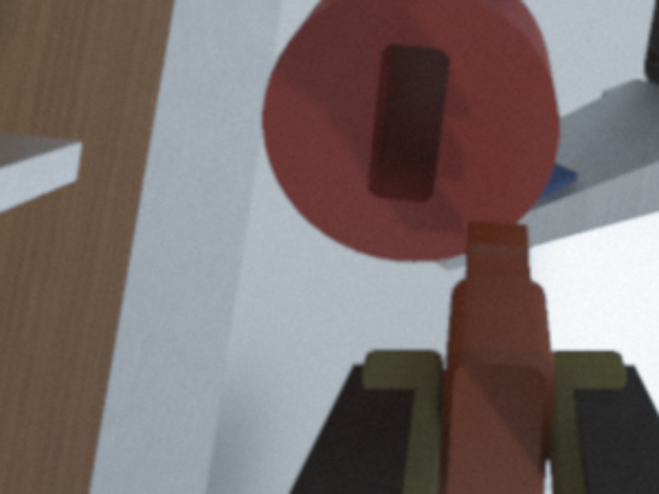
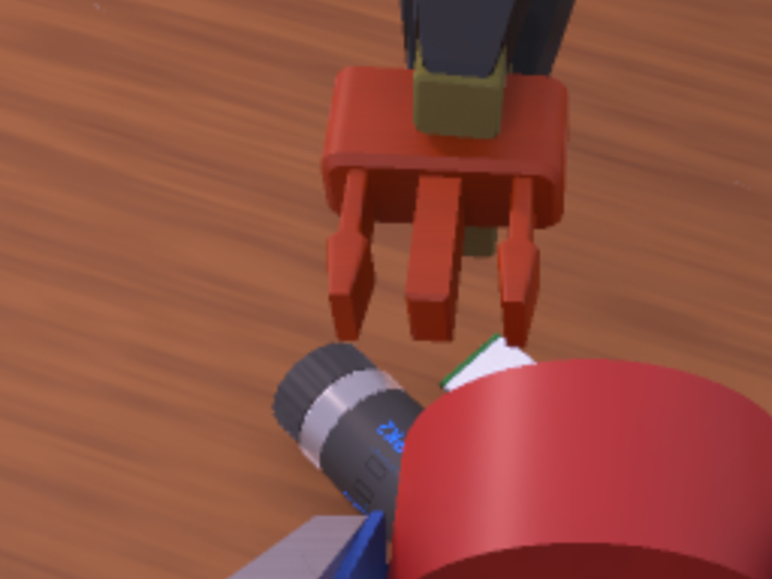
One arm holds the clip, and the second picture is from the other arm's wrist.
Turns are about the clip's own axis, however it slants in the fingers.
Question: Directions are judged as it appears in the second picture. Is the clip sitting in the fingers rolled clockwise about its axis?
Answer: no
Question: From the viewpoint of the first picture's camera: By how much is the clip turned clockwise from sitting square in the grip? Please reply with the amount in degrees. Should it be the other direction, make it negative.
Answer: 3.5
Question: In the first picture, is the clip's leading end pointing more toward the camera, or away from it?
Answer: away
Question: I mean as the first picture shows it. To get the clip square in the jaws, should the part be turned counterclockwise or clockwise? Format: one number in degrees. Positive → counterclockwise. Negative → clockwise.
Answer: 3.5
